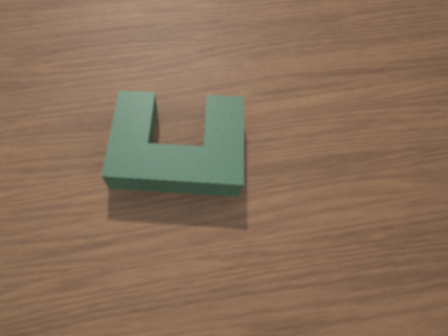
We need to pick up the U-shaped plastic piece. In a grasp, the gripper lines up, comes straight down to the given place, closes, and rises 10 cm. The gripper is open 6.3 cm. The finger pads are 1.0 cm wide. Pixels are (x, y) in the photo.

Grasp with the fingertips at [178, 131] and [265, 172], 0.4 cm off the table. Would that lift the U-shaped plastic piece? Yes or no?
Yes
